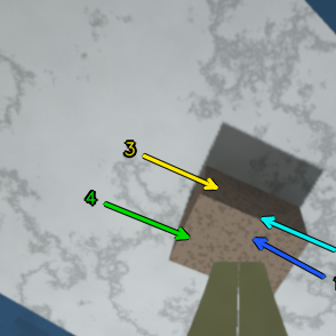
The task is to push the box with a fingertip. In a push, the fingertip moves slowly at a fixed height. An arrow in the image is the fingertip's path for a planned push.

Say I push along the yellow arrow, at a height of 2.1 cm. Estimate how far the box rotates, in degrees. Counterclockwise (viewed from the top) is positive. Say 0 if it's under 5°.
-15
